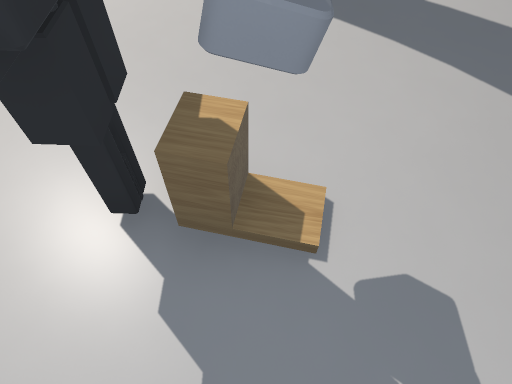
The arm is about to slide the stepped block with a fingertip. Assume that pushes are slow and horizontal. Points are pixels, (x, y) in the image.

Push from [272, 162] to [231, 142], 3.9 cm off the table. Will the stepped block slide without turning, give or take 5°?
No

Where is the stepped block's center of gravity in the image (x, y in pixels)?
[223, 177]
